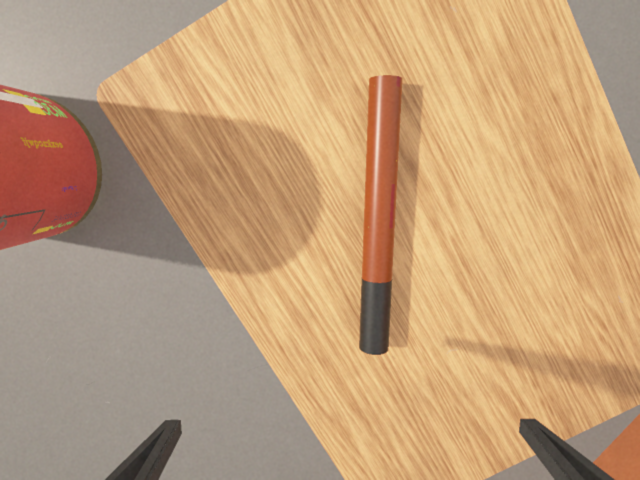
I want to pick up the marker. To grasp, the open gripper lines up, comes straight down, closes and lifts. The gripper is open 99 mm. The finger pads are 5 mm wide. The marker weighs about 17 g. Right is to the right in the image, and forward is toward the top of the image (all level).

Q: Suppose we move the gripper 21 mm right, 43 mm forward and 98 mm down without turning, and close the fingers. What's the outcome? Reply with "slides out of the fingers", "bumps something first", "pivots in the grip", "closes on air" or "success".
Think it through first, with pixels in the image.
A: Open fingertips: (281, 228) and (471, 228)
Their height above the table: 7 mm
Way in: clear.
The fingers overlap it by 9 mm from their tips.
Width at the pads: 15 mm
Once gripped, the pads press on it head-on.
Weight: about 17 g
Center of mass: (379, 223), 3 mm horizontally from the middle of where it's gripped
The pads can hold that.
Answer: success

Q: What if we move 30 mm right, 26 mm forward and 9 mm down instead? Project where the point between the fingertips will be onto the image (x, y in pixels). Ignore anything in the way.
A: (447, 329)

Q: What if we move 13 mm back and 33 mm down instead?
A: (343, 398)

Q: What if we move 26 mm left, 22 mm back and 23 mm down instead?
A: (273, 439)

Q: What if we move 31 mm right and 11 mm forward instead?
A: (458, 389)

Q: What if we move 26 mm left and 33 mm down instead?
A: (275, 367)

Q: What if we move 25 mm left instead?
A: (266, 426)
